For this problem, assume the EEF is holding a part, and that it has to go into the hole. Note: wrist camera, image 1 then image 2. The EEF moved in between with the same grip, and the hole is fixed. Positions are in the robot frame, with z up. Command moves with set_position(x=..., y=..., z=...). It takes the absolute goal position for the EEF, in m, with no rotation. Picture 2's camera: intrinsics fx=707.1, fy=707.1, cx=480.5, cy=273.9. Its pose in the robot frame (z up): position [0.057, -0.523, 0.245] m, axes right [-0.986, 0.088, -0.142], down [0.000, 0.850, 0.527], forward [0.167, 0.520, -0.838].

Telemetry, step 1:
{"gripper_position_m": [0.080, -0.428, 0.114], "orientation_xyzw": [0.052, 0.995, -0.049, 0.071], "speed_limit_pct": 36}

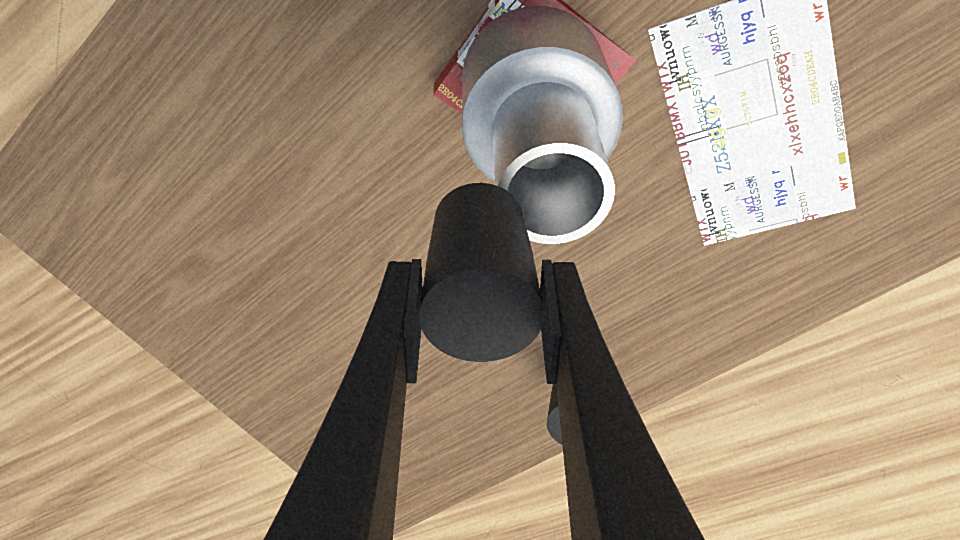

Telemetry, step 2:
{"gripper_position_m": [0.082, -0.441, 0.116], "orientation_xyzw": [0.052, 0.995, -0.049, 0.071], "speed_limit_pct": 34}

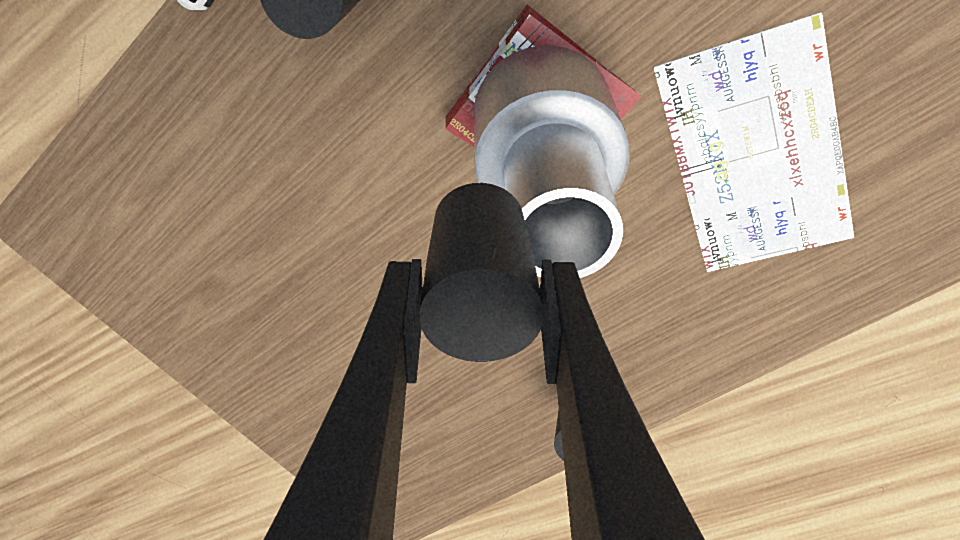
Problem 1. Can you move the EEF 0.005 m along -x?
set_position(x=0.077, y=-0.441, z=0.116)
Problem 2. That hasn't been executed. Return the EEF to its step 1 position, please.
set_position(x=0.080, y=-0.428, z=0.114)
